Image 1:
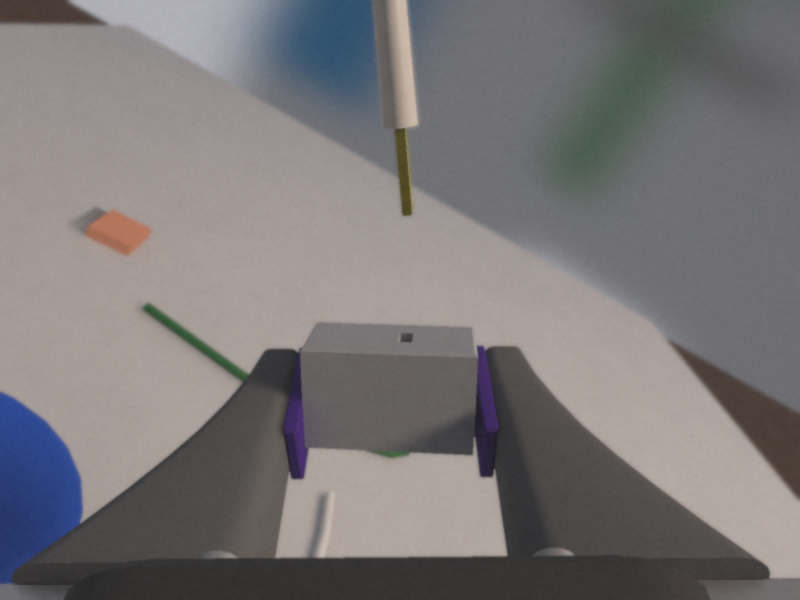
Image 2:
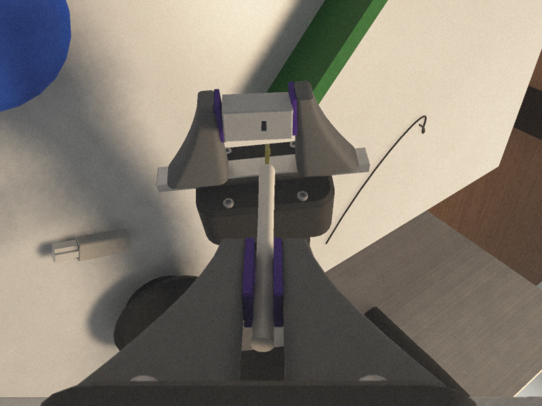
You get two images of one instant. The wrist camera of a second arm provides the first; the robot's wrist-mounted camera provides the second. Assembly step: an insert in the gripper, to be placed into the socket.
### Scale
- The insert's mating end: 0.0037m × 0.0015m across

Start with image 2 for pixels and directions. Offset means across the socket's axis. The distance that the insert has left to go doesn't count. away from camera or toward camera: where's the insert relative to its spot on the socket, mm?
toward camera, 2 mm
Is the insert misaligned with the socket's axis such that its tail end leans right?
no
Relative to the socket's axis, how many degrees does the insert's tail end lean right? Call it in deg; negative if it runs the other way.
-6
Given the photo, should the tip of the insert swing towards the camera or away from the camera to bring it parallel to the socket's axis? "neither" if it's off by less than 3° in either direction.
away
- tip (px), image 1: (407, 212)
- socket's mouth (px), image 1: (405, 337)
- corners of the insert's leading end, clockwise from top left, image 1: (403, 210), (413, 209), (412, 215), (402, 216)
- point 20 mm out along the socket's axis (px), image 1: (407, 212)
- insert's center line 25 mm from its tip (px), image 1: (392, 37)
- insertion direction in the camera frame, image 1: [-0.01, 0.96, 0.29]
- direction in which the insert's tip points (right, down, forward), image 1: [0.09, 0.92, 0.37]
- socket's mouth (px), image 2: (263, 126)
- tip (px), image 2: (267, 148)
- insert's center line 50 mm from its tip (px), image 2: (264, 259)
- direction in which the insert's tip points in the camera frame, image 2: [0.01, -0.67, 0.74]
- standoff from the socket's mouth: 20 mm
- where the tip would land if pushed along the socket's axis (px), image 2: (263, 122)
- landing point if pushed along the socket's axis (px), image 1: (406, 333)
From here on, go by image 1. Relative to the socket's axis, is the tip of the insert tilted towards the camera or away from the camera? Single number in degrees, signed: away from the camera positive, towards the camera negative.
5
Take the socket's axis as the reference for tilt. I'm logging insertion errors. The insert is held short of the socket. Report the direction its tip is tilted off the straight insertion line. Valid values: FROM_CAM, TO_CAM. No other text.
FROM_CAM
